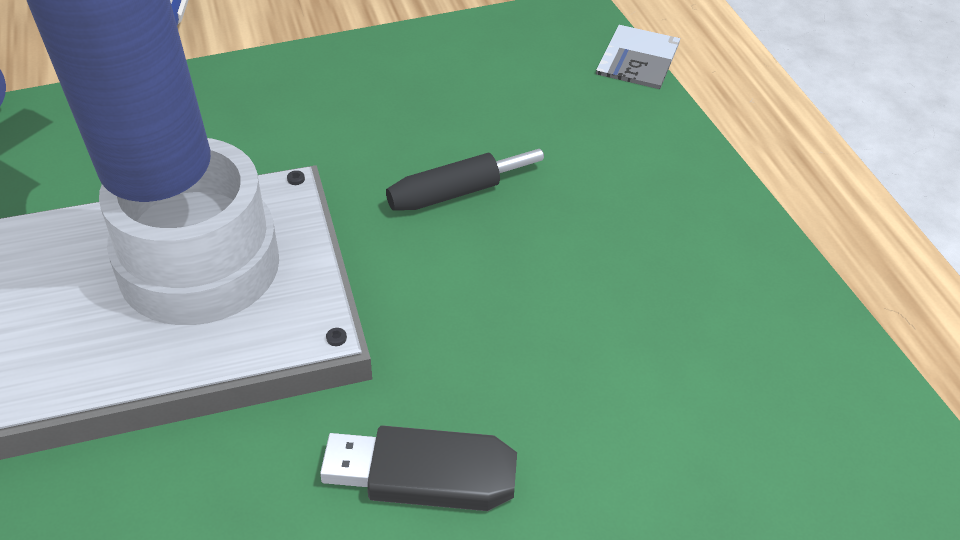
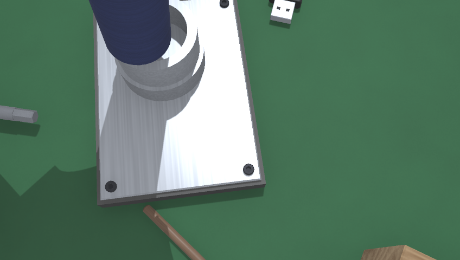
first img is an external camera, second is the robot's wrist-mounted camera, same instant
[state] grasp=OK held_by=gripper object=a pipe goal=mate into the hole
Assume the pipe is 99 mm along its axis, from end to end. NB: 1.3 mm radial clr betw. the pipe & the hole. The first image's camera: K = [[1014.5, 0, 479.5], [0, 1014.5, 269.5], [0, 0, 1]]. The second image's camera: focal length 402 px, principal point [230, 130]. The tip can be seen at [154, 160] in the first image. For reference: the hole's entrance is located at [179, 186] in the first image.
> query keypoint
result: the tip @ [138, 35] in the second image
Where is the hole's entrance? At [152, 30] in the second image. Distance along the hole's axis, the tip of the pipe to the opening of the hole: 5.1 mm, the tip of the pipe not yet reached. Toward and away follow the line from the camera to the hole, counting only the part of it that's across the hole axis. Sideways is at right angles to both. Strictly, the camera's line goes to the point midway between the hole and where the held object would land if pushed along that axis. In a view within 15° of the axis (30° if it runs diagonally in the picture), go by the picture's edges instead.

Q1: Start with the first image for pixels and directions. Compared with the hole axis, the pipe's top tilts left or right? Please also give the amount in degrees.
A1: Left, 2 degrees
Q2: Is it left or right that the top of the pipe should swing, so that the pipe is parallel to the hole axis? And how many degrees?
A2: Right, 2 degrees
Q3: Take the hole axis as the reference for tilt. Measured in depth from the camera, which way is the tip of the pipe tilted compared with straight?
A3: Away from the camera
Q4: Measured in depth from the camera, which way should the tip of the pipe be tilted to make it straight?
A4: Toward the camera
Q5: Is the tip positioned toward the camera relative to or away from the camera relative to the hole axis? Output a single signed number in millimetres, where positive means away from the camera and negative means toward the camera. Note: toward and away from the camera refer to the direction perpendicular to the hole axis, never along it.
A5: 6.2
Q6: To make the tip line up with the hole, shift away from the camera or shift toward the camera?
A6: Toward
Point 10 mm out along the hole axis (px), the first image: [171, 156]
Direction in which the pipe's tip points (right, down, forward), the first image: [-0.02, 0.61, 0.79]
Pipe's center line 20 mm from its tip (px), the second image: [132, 8]
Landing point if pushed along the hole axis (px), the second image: [140, 41]
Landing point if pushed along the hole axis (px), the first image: [158, 174]
